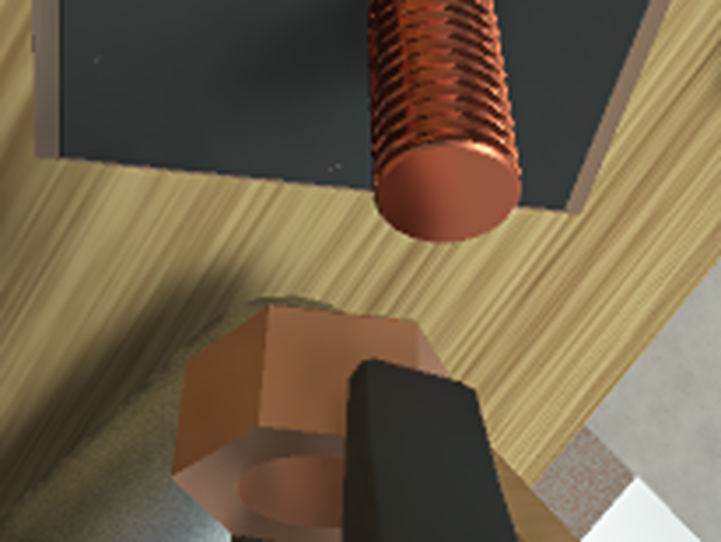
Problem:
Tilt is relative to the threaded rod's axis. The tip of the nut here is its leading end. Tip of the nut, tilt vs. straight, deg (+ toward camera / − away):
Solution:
5.9°
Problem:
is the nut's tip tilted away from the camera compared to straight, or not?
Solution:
no
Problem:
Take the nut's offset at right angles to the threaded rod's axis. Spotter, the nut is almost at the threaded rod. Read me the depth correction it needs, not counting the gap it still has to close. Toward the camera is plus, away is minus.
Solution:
+9.3 mm
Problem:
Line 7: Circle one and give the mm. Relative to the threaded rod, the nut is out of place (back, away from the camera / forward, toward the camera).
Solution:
Back, away from the camera, 9.3 mm
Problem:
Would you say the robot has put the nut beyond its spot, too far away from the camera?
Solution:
Yes
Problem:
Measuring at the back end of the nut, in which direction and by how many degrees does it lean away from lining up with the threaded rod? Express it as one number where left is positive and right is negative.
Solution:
+2.9°
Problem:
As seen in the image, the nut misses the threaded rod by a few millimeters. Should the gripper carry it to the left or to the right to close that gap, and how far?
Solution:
To the right, 8.5 mm
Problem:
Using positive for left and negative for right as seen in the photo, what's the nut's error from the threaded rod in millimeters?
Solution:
+8.5 mm
